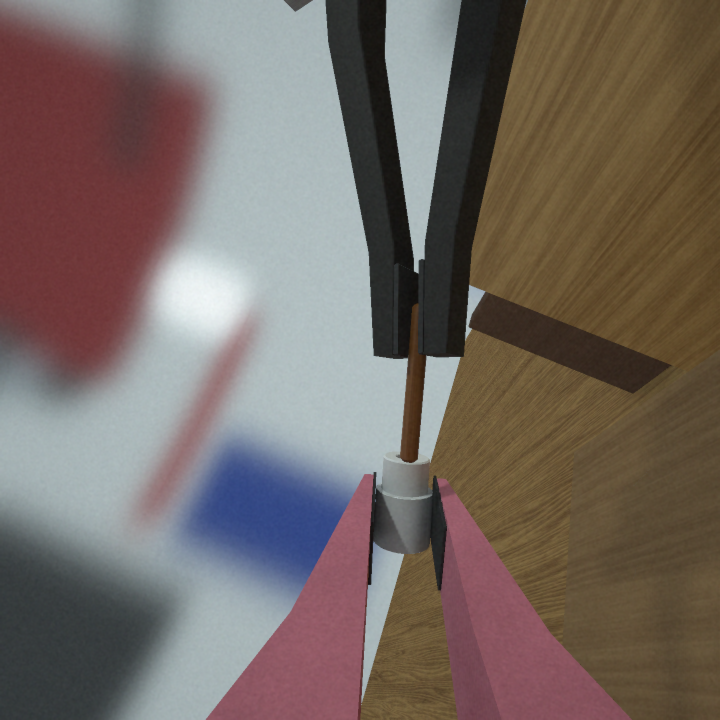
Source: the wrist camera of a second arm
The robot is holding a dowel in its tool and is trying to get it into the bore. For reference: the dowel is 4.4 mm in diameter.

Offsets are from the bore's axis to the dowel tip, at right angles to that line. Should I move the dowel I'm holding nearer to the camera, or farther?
I should move it farther.
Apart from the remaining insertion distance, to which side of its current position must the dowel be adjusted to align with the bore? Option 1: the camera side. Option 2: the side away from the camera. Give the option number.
2
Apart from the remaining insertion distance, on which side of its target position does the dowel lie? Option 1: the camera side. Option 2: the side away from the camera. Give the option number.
1
